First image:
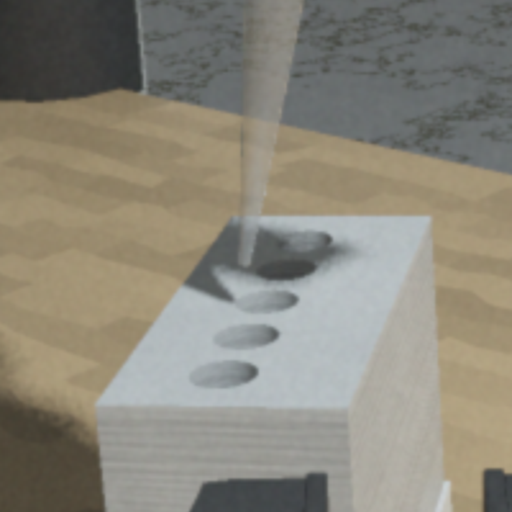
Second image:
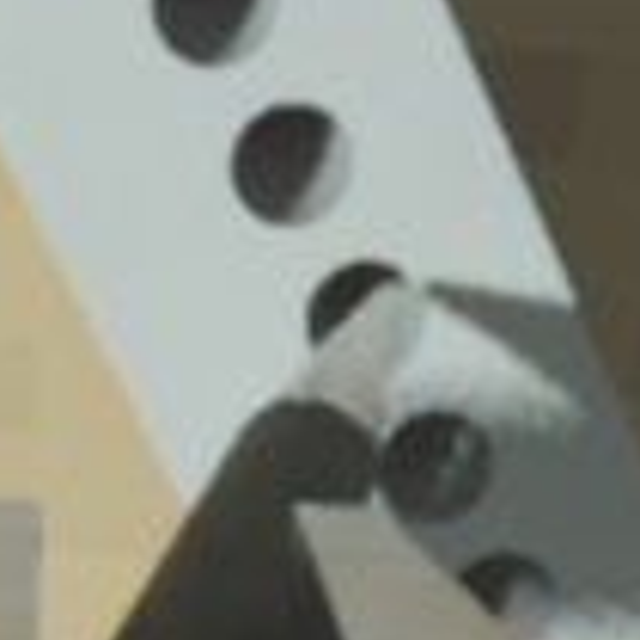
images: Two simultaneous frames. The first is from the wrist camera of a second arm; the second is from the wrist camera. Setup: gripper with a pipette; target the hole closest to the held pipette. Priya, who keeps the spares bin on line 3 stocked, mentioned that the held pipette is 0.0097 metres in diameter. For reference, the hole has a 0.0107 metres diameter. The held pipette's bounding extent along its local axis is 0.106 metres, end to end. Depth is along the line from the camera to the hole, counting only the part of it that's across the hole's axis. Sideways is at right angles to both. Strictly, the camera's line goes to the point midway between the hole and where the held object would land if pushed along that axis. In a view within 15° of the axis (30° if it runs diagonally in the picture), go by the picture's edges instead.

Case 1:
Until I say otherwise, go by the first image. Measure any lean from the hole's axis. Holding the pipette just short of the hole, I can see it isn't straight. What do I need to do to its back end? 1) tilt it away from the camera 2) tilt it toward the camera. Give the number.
1
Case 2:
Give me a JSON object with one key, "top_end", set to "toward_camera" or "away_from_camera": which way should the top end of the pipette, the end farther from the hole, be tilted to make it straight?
{"top_end": "away_from_camera"}
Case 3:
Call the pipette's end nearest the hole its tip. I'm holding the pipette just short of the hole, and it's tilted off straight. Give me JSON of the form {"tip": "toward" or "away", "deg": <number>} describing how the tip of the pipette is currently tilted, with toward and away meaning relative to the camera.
{"tip": "away", "deg": 9.3}
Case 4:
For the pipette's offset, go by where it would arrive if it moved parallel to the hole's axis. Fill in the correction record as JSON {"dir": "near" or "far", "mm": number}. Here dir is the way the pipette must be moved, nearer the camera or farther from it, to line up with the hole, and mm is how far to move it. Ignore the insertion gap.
{"dir": "far", "mm": 2.3}
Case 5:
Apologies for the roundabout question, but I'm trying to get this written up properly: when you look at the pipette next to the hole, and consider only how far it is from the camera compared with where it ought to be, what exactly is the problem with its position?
It's too close to the camera
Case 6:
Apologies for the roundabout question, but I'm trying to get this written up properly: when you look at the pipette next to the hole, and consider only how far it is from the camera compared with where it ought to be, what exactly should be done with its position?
Move it farther from the camera
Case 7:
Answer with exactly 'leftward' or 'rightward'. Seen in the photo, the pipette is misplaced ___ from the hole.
leftward
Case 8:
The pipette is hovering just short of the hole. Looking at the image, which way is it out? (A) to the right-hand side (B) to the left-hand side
B
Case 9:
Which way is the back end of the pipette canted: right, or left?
It's canted right.
